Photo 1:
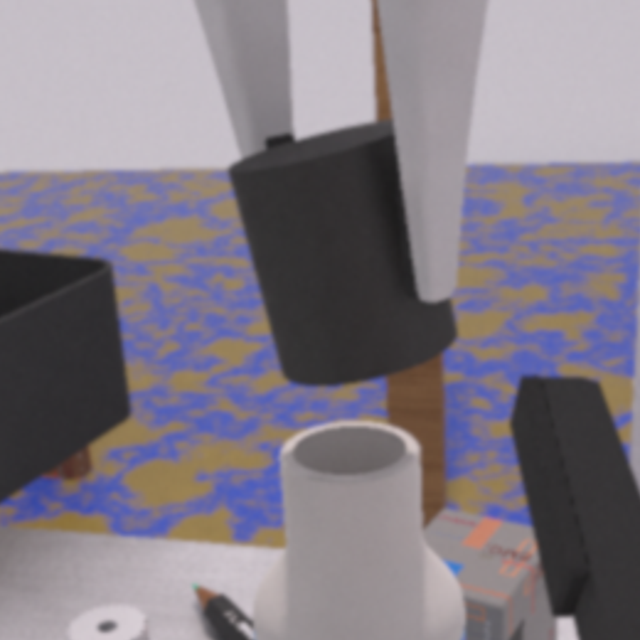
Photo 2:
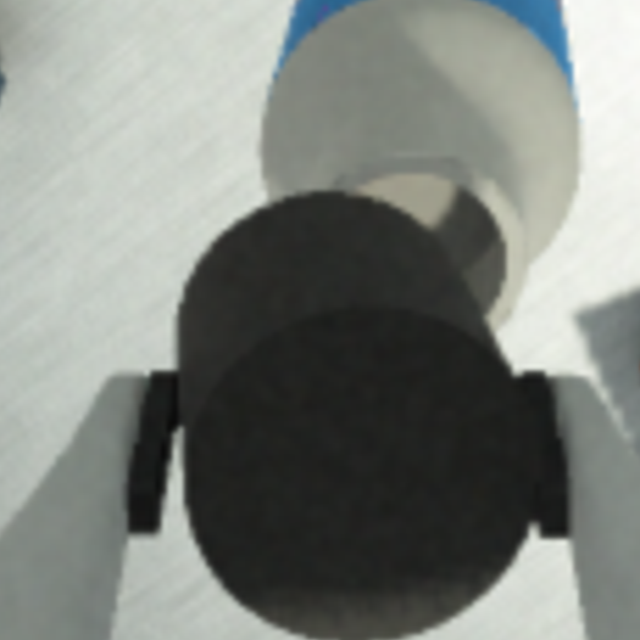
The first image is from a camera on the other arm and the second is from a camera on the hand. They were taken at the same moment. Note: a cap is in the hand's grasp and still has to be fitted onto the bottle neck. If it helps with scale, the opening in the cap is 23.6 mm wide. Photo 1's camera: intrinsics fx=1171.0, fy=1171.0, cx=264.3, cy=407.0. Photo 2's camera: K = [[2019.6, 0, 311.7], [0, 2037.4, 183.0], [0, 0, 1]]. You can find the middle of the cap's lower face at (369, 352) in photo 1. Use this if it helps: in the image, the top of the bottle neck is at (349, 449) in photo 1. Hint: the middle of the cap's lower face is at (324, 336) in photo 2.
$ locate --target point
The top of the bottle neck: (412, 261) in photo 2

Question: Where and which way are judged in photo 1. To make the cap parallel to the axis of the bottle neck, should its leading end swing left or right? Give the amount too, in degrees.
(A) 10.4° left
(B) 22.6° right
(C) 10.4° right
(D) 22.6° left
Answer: A
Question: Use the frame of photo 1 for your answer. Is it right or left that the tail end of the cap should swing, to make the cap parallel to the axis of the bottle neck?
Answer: right
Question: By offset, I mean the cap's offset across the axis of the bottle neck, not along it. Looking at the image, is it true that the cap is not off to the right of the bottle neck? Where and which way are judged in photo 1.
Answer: No
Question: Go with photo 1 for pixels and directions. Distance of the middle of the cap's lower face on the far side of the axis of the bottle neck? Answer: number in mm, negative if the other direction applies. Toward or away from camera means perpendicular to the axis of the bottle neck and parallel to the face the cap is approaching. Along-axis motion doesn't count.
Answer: -6
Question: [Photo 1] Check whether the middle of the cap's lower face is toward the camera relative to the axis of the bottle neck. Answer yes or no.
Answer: yes
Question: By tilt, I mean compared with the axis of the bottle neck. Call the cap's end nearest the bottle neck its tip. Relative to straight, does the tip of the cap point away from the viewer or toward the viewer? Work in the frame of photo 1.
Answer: toward
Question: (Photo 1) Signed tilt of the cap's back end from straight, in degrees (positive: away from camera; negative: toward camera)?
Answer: +3.7°
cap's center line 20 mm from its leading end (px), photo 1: (338, 223)
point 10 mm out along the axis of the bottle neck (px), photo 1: (346, 391)
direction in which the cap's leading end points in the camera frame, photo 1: [0.25, 0.92, 0.31]
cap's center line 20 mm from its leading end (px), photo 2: (348, 421)
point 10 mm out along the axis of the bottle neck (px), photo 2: (409, 304)
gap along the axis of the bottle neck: 19 mm
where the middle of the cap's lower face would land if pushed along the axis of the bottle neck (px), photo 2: (337, 252)
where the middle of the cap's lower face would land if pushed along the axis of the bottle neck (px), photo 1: (374, 465)
